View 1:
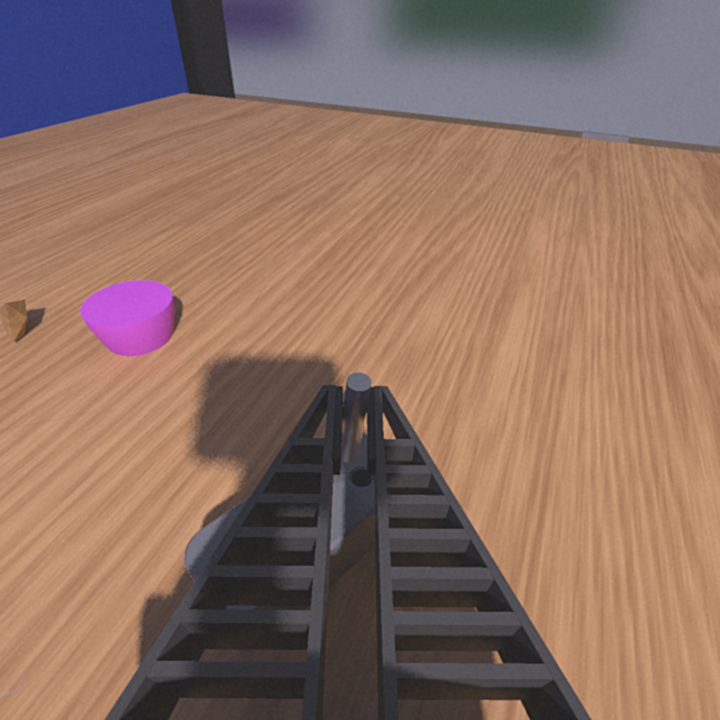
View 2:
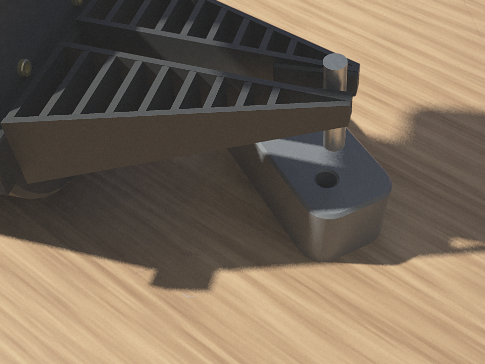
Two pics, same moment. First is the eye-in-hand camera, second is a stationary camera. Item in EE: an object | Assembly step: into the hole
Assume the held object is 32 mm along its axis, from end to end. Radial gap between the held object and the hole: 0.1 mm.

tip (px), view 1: (348, 453)
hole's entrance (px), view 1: (361, 476)
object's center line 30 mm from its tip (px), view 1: (358, 387)
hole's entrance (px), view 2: (326, 178)
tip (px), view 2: (334, 143)
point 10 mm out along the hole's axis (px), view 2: (329, 155)
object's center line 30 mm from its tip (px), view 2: (335, 67)
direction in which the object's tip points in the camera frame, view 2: [0.10, 0.61, 0.79]
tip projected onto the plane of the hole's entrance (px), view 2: (330, 168)
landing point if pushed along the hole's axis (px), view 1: (348, 475)
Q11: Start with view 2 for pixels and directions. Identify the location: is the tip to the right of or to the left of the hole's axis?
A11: right
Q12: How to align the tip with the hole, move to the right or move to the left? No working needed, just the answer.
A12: left
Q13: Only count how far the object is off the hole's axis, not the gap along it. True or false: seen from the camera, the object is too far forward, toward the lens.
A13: False
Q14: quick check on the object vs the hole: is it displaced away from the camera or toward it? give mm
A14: away from the camera, 4 mm
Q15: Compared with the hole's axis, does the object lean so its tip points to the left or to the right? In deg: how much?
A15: right, 5°
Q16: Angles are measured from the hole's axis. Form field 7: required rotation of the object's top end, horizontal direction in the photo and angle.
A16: Right, 5°
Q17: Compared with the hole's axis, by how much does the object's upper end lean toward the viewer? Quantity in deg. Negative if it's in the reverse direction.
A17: +5
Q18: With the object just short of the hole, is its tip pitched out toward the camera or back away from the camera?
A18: Back away from the camera
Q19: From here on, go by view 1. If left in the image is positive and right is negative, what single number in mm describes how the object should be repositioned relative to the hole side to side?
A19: -4 mm
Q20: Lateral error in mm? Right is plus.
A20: -4 mm
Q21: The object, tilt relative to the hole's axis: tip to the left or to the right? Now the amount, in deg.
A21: left, 5°
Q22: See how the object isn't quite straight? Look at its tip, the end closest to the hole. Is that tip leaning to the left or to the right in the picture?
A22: Left
